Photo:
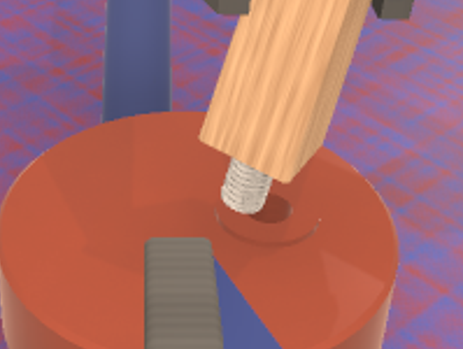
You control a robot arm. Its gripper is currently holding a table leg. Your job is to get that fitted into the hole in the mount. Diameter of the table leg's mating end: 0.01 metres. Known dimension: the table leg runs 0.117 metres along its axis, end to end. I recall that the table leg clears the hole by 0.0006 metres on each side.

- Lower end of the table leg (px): x=241, y=199
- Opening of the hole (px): x=267, y=207
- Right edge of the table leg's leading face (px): x=262, y=205
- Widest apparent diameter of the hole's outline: 48 px
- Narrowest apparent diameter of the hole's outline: 30 px
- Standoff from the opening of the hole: 0.9 cm
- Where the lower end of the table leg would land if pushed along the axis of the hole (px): x=239, y=230

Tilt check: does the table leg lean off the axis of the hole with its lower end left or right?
Left

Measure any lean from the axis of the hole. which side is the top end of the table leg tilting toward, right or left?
right

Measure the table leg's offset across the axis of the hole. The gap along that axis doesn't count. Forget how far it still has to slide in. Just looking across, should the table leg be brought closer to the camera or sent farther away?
farther away

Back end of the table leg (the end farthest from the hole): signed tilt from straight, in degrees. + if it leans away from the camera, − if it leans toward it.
2°

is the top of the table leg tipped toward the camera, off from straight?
no
